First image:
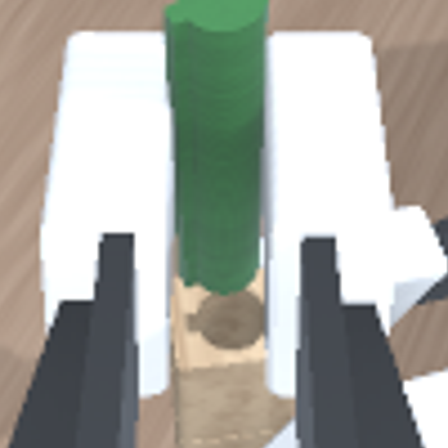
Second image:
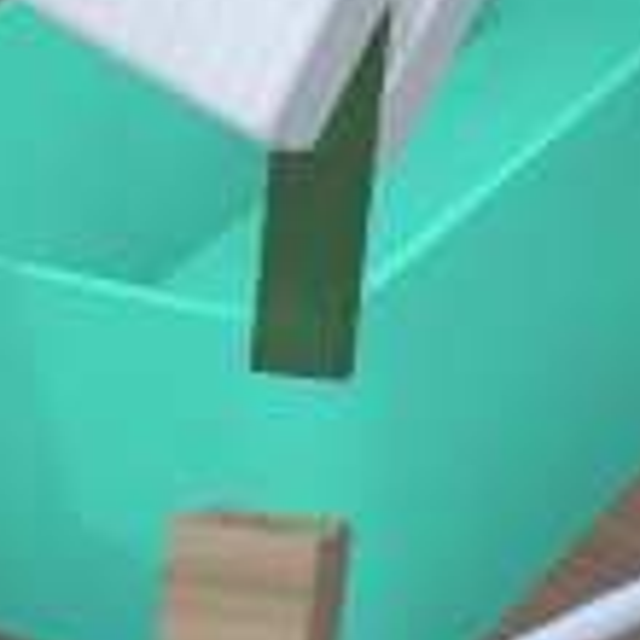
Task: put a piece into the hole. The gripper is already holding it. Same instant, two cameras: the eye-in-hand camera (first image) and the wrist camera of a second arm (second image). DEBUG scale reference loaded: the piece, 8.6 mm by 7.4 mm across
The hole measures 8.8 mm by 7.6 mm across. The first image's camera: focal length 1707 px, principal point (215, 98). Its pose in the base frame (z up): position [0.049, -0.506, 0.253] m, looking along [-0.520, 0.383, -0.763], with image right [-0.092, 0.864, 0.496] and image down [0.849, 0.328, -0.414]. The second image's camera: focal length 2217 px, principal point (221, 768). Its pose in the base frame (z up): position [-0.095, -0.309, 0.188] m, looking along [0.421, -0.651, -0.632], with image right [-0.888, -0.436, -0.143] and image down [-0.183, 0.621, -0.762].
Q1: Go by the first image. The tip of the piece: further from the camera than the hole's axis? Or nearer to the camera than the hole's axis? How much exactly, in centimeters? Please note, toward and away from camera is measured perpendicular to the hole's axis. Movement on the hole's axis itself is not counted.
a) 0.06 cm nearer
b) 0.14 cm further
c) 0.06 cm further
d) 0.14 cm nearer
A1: b
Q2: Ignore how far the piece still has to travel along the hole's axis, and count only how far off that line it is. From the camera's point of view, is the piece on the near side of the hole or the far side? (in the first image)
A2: The far side.
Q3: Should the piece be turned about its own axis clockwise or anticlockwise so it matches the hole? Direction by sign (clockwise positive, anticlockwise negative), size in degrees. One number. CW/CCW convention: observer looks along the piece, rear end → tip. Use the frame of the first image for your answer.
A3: 19.0
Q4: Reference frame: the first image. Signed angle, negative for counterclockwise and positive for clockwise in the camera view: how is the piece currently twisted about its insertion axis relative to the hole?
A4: -19.0°
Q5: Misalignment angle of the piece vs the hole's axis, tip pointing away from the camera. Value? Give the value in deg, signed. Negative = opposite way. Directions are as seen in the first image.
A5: 0.1
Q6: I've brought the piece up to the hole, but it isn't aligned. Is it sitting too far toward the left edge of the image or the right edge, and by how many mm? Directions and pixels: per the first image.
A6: The left edge, 0.9 mm
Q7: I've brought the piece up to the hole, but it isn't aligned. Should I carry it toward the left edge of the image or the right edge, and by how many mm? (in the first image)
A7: The right edge, 0.9 mm
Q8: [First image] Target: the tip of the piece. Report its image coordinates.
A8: (224, 262)
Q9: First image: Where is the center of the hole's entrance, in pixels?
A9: (231, 316)
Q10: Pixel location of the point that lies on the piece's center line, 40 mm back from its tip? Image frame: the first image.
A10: (222, 55)
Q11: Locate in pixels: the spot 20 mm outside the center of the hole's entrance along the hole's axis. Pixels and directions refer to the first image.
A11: (232, 233)
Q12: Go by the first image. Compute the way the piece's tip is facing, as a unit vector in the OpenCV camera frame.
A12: [0.01, 0.52, 0.85]
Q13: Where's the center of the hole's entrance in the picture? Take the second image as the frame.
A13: (263, 522)
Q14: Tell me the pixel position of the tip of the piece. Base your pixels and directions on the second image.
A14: (300, 375)
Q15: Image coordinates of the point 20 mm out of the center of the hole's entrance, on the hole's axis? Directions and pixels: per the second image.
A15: (291, 235)
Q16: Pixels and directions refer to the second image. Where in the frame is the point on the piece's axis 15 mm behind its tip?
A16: (322, 156)
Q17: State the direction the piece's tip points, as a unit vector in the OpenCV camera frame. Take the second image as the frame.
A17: [-0.10, 0.97, 0.22]
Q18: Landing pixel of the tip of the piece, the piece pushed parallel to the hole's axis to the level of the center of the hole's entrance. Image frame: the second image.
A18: (285, 523)
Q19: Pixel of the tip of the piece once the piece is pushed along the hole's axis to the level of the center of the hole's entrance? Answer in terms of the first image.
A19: (223, 304)
